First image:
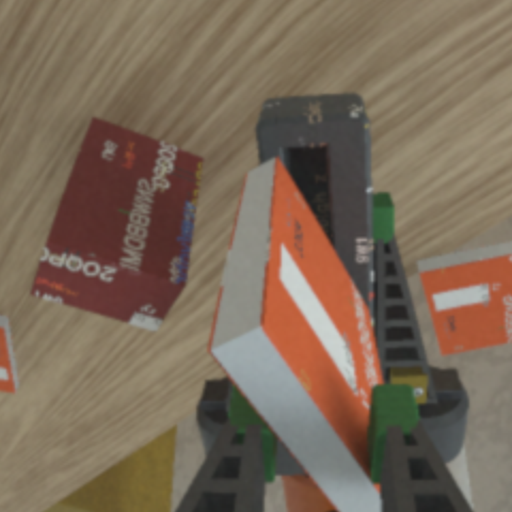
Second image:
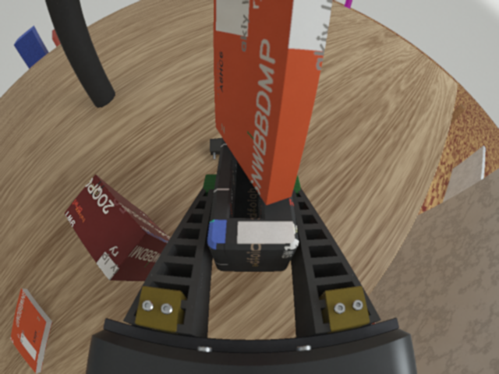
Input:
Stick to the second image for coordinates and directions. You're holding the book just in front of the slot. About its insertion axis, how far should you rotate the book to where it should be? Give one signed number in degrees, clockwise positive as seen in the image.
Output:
+25°

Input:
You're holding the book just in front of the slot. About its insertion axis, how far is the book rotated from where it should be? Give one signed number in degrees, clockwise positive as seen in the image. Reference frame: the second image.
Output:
-25°

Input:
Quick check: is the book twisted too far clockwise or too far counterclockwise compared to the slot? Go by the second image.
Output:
counterclockwise

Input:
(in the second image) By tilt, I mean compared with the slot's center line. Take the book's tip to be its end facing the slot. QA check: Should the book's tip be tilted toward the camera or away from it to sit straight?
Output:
The tip should be tilted 3° away from the camera.

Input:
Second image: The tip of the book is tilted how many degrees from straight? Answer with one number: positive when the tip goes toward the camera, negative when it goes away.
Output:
+3°

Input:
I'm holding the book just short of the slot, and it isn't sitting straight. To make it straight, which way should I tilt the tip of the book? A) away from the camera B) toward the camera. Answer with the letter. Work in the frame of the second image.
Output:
A

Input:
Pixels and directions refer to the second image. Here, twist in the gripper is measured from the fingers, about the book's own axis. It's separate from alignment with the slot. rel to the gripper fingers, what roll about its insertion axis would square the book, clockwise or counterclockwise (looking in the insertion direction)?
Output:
clockwise

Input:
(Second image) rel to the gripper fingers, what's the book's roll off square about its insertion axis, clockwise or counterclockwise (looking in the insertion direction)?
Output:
counterclockwise

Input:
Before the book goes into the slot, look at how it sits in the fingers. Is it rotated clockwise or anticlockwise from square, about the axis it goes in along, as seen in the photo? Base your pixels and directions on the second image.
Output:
It's rotated anticlockwise from square.

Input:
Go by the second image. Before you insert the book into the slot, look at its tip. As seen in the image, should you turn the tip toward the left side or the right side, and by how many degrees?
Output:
The right side, 2 degrees

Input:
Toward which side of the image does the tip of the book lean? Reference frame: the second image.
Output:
Left

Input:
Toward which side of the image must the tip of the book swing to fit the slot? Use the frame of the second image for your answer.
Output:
Right
